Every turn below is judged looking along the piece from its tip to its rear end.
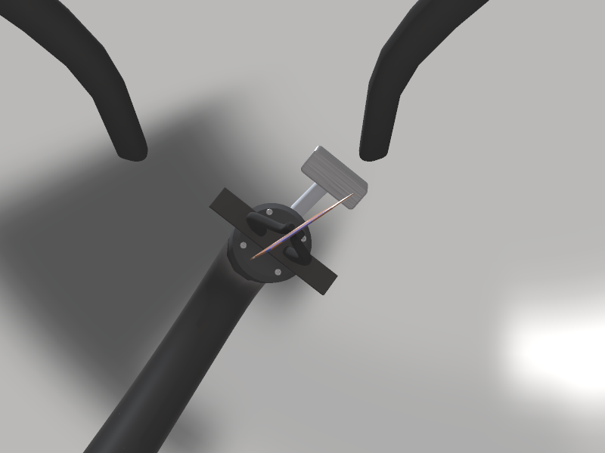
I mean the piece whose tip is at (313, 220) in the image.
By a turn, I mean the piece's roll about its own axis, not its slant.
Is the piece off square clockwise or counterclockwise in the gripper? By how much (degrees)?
19 degrees clockwise
